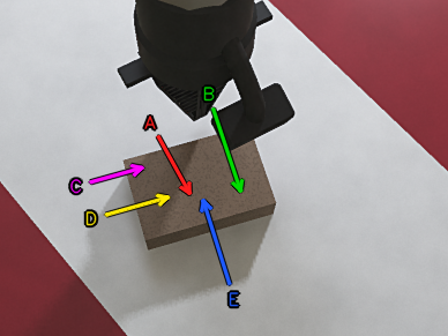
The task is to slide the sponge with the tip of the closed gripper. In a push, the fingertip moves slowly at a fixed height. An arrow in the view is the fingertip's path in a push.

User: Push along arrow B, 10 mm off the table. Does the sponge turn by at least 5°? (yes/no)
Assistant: yes
